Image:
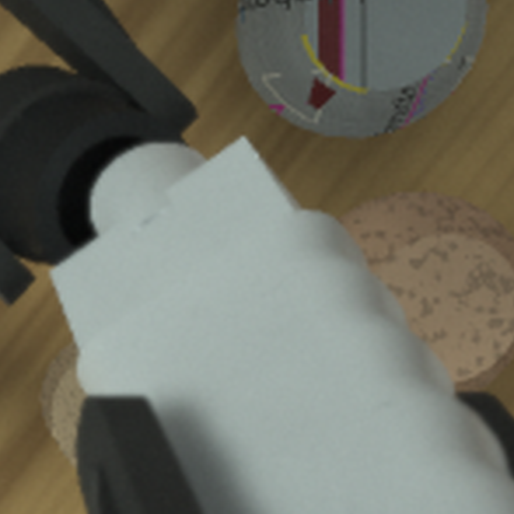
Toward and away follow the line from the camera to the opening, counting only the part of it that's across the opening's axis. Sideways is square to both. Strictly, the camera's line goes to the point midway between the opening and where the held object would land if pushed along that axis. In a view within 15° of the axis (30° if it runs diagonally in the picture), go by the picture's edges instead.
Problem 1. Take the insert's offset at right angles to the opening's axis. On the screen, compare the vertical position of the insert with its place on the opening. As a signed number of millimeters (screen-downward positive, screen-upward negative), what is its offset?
-1.9 mm
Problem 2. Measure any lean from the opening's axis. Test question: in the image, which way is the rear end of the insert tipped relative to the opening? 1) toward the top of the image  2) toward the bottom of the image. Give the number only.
2
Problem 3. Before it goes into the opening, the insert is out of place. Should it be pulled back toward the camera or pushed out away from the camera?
Pulled back
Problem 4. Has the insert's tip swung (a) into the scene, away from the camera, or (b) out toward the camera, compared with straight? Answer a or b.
a
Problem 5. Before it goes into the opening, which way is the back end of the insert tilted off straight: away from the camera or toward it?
The back end is tilted 4° toward the camera.
